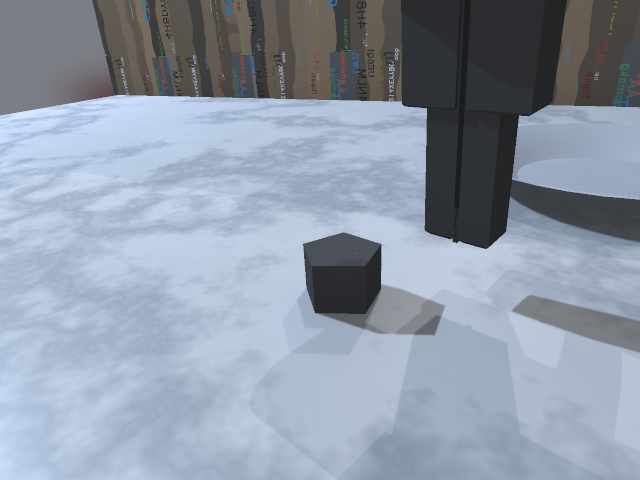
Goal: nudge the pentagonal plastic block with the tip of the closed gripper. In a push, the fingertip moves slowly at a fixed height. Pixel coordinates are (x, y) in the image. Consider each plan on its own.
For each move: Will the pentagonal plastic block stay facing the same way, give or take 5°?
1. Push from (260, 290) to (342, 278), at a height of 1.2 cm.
No.
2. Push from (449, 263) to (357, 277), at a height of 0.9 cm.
Yes.
